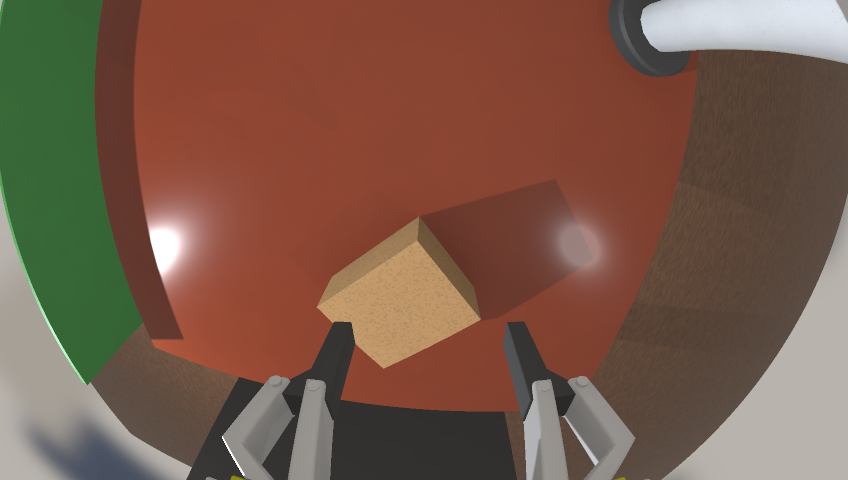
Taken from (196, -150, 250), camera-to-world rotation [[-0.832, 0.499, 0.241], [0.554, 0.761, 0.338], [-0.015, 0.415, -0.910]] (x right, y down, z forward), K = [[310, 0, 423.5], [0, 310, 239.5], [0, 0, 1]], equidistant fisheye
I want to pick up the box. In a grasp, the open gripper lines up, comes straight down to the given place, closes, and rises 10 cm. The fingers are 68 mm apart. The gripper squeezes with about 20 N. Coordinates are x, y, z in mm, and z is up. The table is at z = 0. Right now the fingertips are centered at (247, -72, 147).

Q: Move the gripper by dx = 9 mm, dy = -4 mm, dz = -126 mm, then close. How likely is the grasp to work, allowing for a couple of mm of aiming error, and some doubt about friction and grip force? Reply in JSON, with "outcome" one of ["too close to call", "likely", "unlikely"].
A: {"outcome": "unlikely"}
